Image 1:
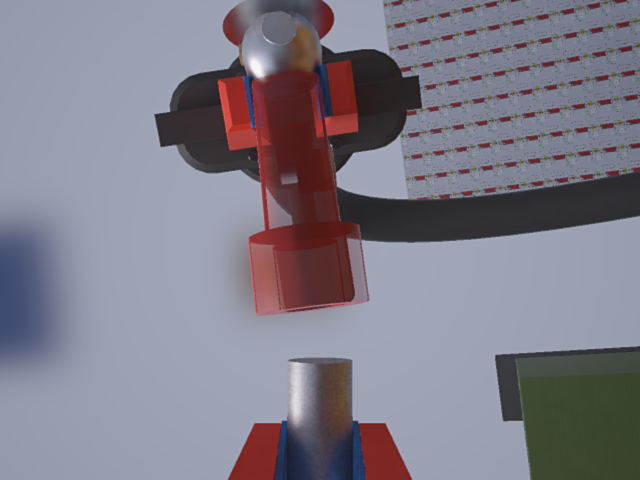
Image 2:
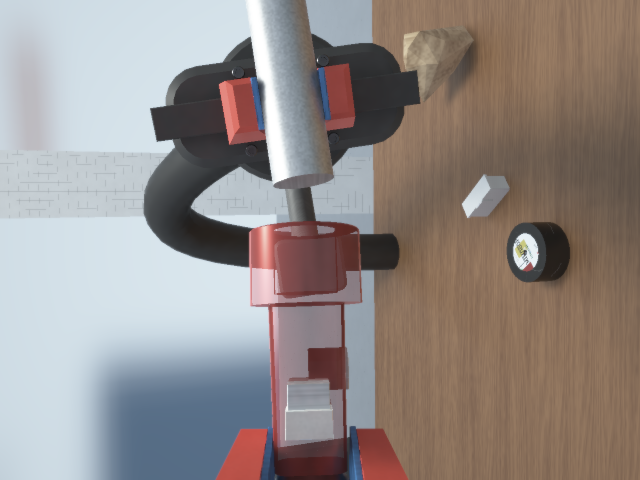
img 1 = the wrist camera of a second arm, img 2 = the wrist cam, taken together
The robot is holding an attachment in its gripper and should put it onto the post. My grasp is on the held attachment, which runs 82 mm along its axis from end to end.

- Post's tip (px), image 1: (319, 360)
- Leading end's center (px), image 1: (312, 308)
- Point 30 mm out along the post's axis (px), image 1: (319, 221)
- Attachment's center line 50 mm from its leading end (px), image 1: (286, 89)
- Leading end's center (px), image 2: (304, 231)
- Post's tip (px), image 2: (303, 181)
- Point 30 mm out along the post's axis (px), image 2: (324, 314)
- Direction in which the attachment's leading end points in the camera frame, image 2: [-0.03, -0.99, 0.15]
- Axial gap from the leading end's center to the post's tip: 11 mm
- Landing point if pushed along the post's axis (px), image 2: (297, 183)
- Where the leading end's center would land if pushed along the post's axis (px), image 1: (312, 360)
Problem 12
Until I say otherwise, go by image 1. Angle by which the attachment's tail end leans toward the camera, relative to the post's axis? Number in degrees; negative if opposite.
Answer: -2.6
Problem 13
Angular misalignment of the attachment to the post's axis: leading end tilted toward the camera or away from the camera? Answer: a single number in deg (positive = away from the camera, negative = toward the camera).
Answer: -2.6
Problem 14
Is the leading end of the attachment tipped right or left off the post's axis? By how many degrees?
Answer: Right, 7.0°
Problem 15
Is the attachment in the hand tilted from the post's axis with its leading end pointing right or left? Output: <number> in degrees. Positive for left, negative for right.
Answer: -7.0
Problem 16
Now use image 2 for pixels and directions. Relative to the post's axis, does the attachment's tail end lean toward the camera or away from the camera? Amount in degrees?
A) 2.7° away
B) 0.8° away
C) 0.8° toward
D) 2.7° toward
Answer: D
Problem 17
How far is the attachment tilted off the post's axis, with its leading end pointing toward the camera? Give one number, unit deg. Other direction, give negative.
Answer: -2.7
